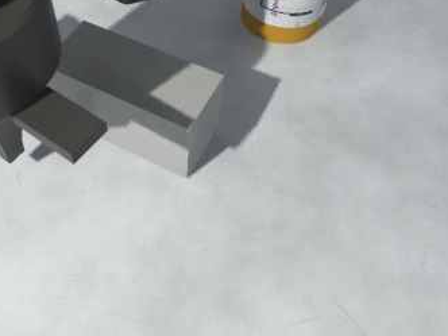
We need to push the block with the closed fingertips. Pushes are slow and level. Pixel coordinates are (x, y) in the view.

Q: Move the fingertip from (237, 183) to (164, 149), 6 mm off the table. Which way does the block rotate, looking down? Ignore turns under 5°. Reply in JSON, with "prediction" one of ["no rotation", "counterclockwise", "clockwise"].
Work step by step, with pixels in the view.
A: In the view, it goes mostly left.
The center of mass is at (134, 98). Projected to the push's height, it's at (136, 116).
The push's line passes below the center of mass.
Pushing left, below the center of mass, turns it clockwise.
Answer: {"prediction": "clockwise"}
